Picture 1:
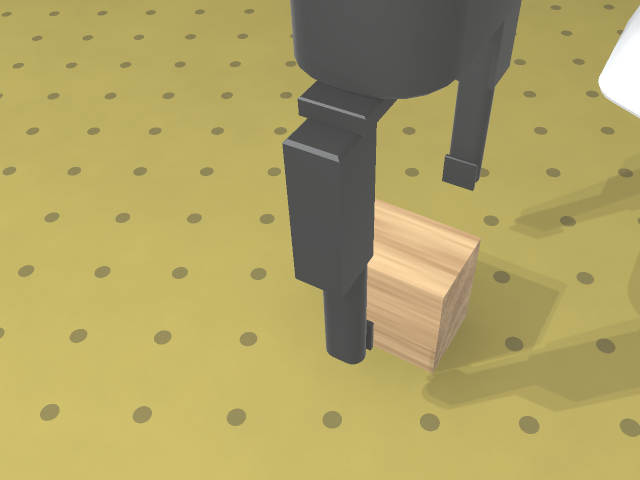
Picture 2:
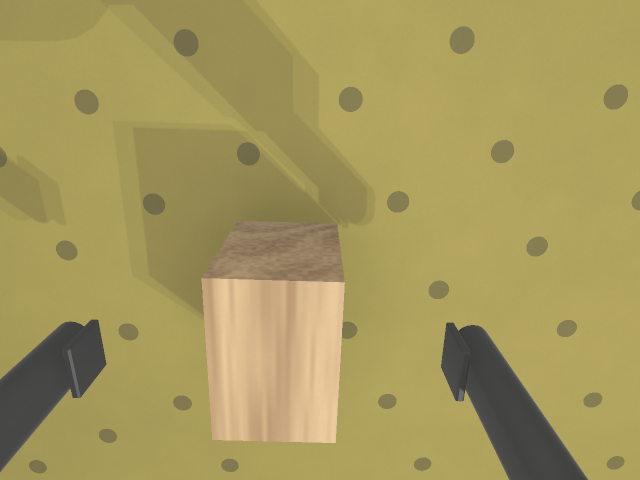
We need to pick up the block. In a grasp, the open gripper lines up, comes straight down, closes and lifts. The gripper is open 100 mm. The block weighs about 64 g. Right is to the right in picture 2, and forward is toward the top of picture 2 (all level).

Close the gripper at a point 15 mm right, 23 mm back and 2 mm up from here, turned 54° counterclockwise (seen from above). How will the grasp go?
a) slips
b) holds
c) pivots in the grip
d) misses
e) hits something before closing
a
